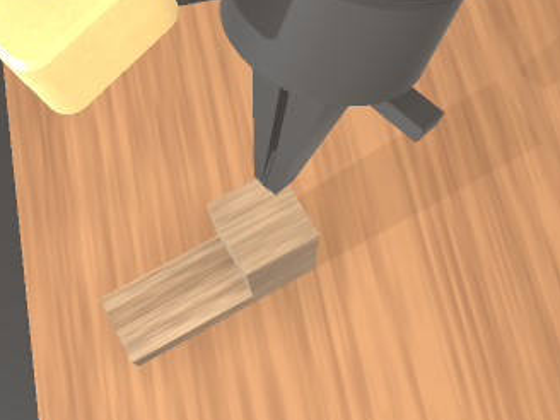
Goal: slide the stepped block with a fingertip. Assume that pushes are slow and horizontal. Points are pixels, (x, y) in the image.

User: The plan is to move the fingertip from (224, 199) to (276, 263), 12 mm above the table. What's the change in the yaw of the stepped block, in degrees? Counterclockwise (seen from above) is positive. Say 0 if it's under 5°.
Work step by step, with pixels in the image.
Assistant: In the image, it goes mostly down.
The center of mass is at (236, 260). Projected to the push's height, it's at (238, 265).
The push's line passes right of the center of mass.
Pushing down, right of the center of mass, turns it clockwise.
Answer: -36
